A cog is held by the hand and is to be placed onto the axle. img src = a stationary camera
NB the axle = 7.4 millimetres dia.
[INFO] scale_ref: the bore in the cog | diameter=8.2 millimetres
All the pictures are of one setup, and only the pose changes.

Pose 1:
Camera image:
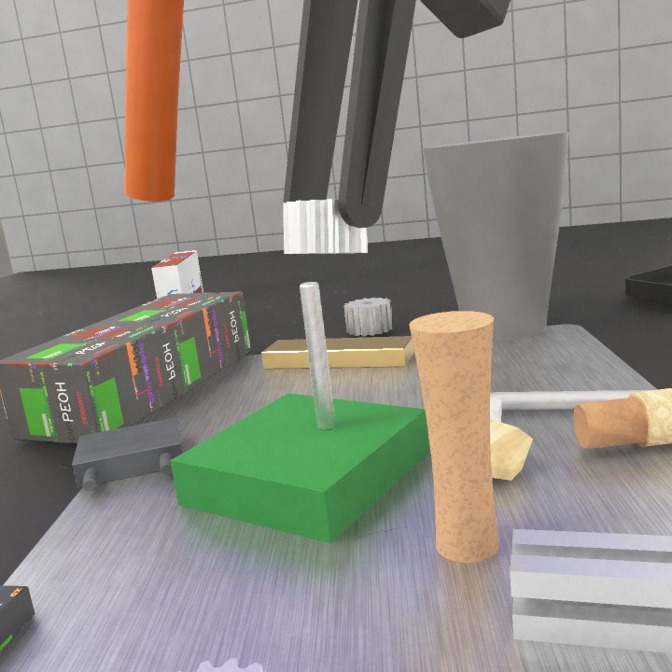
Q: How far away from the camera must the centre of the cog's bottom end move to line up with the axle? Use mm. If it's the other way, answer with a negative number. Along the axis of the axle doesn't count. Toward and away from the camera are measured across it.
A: -12.8

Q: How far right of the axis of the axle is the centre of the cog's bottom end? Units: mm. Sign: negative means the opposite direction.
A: 8.0

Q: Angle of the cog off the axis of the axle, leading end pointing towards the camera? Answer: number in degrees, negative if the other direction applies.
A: 9

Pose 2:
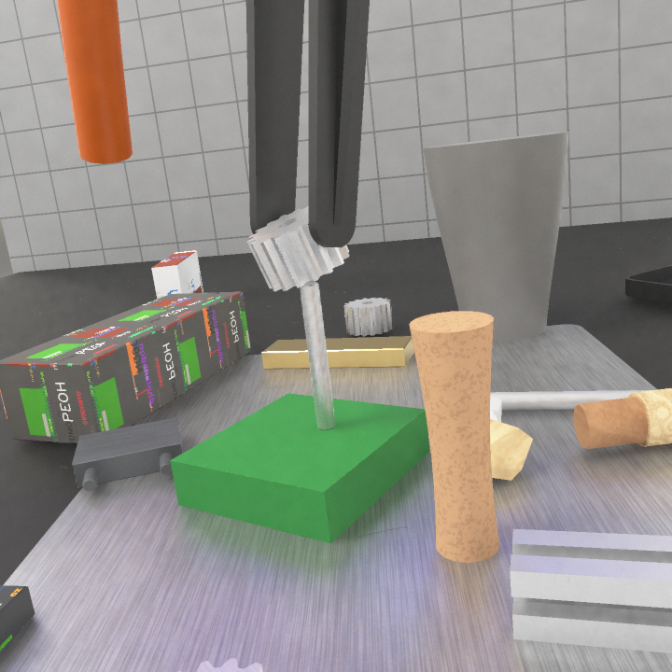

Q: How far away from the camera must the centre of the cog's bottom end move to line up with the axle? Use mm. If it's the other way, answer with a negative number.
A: 1.2

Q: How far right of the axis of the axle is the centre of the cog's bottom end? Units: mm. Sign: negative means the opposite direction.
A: 0.8

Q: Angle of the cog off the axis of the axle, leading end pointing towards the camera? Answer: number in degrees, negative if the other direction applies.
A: -7

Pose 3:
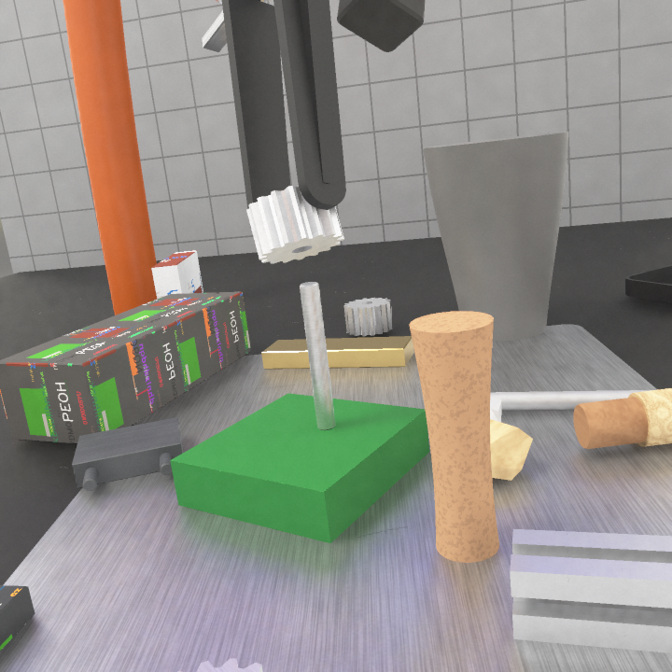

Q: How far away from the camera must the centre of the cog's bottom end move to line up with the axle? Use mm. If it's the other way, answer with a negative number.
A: -1.2

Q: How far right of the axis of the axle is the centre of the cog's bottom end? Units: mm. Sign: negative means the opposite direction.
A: -1.0

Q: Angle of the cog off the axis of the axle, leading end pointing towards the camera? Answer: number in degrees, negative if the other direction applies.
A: 21

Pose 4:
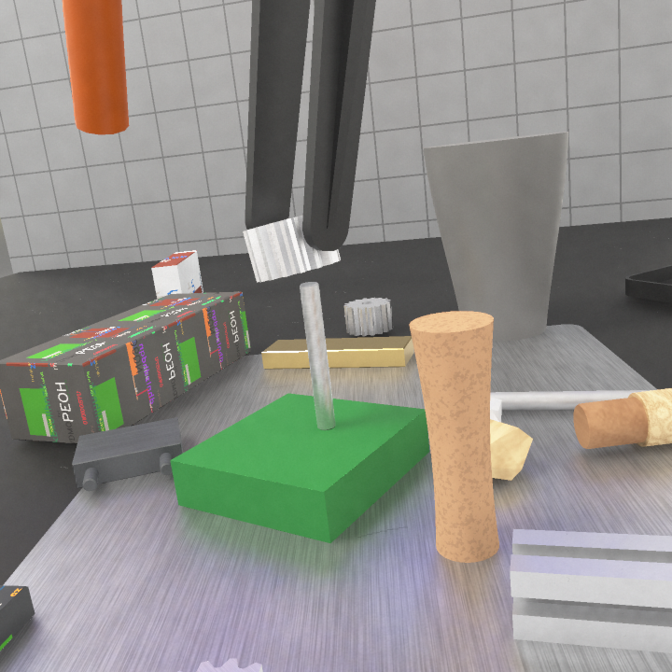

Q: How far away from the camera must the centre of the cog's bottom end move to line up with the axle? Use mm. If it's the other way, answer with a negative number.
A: -1.4

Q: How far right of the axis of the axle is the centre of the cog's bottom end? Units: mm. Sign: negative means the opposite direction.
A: -3.2

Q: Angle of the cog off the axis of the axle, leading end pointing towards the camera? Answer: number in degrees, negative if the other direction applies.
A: 6

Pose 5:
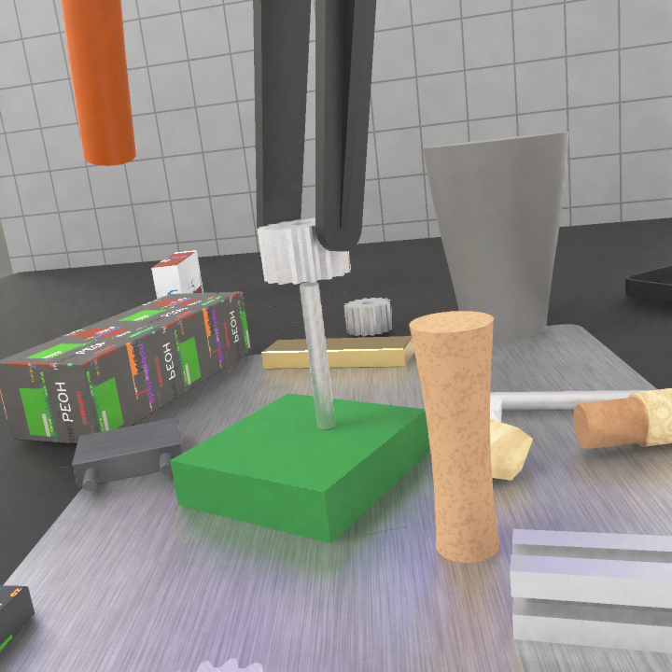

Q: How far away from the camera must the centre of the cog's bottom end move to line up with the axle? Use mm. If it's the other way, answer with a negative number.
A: 0.0

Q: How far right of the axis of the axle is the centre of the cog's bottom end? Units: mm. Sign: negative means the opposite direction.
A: 0.0

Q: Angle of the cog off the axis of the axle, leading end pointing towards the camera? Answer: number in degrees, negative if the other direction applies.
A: 0

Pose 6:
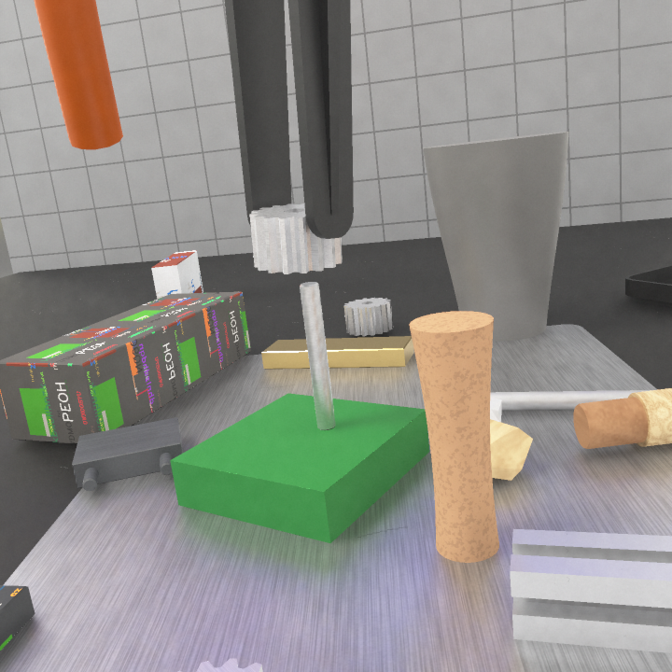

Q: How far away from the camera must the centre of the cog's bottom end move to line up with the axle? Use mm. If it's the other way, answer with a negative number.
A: 2.2

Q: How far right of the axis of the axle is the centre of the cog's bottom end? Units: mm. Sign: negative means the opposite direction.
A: -2.8

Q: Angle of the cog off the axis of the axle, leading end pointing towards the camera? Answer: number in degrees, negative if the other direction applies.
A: -5

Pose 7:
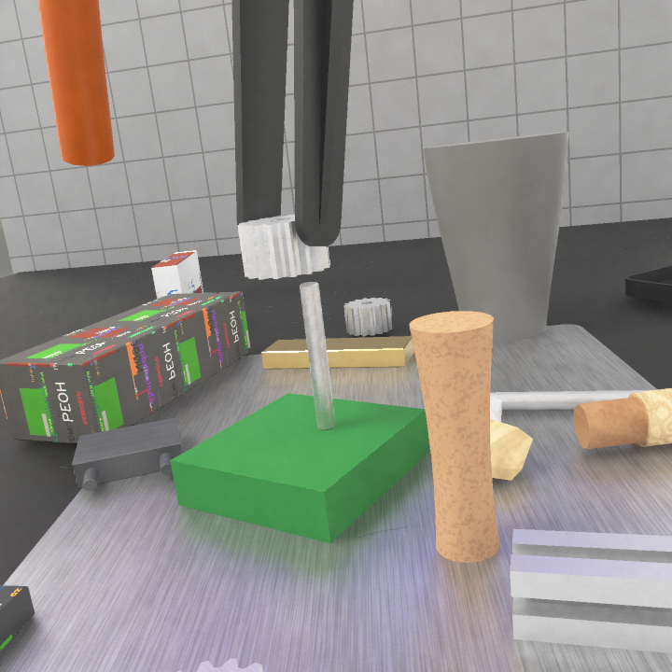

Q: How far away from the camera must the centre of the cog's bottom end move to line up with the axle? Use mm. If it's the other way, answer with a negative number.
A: -4.1

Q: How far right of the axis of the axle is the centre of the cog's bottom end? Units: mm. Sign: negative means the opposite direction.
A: -7.3

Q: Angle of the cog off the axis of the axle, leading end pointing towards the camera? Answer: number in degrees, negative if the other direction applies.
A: 0

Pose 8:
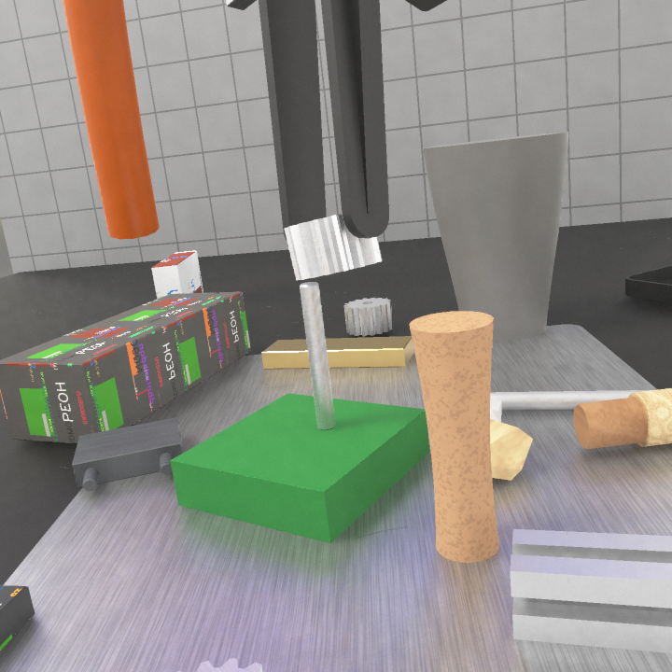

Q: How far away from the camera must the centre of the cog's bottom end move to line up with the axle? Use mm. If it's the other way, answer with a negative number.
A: 4.8

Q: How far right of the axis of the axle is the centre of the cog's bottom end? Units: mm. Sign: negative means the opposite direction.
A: 12.0

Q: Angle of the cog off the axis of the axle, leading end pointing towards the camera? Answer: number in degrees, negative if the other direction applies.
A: 7
